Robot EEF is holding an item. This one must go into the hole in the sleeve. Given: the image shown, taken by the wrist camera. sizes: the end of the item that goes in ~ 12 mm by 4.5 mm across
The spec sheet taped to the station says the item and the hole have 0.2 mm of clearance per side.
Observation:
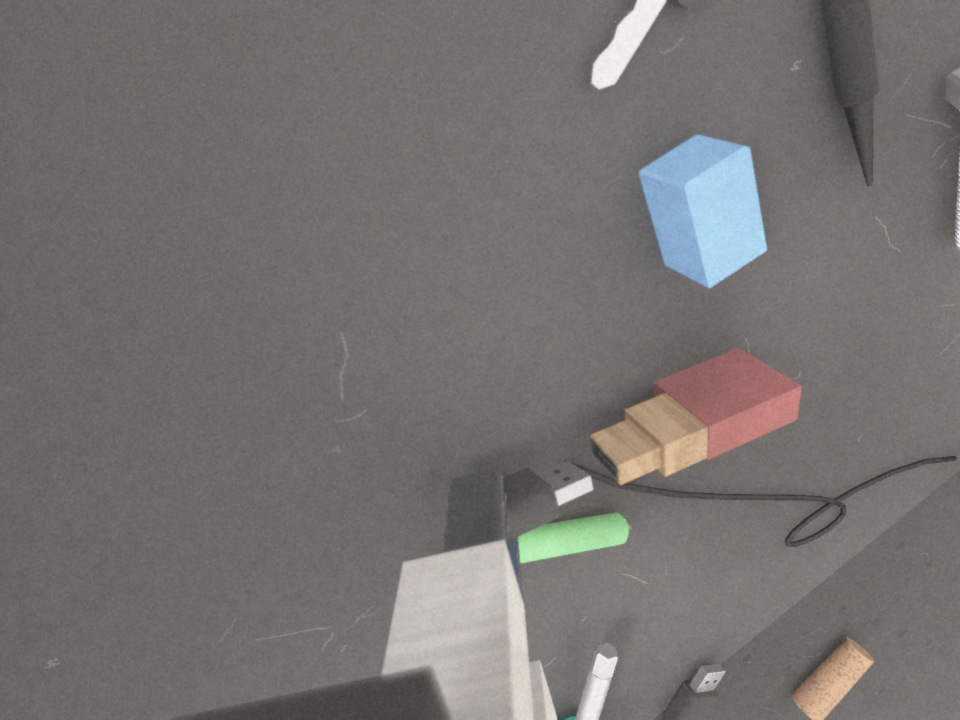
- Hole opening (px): x=604, y=459
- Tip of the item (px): x=580, y=474
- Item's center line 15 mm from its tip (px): x=533, y=495
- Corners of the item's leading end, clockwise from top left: x=568, y=459, x=591, y=475, x=594, y=490, x=571, y=473
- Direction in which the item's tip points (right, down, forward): [0.89, -0.33, 0.30]
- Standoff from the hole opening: 7.5 mm
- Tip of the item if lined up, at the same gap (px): x=580, y=470
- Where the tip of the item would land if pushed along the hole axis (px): x=604, y=464
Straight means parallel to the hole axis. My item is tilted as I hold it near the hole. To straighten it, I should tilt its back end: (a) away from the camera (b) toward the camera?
a
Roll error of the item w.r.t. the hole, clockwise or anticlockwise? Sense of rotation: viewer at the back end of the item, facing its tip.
Anticlockwise
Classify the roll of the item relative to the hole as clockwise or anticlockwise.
Anticlockwise
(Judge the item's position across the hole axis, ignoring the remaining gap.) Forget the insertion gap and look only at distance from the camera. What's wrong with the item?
Too far from the camera.
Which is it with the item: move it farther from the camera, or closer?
Move it closer to the camera, 1.4 mm.
